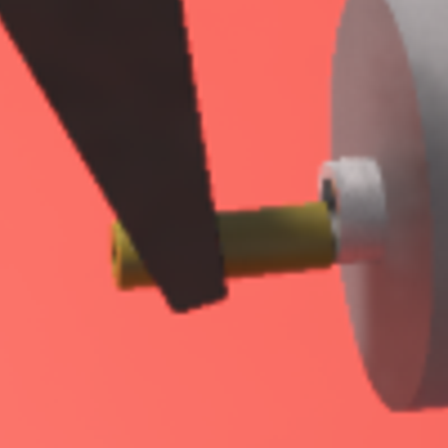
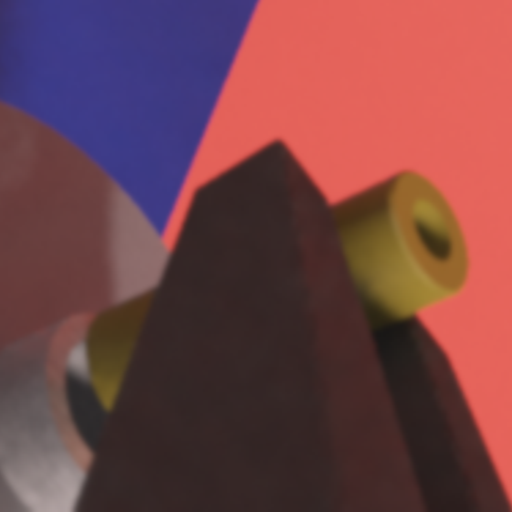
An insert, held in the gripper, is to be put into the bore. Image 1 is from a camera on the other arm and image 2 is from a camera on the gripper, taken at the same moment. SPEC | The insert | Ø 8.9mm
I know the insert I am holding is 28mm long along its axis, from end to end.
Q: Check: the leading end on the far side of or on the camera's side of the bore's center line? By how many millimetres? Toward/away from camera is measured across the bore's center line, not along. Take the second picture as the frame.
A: 3.1 mm to the far side

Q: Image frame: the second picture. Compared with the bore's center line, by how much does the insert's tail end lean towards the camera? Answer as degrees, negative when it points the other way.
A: 0

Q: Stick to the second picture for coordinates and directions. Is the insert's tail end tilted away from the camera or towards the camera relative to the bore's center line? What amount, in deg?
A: 0°

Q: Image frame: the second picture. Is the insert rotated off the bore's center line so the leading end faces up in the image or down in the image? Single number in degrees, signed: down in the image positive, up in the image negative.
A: +1
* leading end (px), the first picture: (325, 235)
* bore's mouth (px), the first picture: (329, 213)
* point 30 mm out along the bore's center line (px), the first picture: (96, 231)
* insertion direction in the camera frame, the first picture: [0.99, -0.08, 0.15]
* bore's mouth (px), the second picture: (109, 404)
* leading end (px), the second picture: (126, 368)
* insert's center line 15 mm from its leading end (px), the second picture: (287, 296)
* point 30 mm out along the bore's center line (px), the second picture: (456, 262)
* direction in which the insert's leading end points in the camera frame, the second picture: [-0.76, 0.46, 0.46]
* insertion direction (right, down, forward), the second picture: [-0.77, 0.44, 0.46]
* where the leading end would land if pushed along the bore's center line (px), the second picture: (123, 369)
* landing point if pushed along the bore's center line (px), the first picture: (327, 235)

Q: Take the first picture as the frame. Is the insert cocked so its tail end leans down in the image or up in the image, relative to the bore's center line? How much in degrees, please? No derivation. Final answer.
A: 1° down
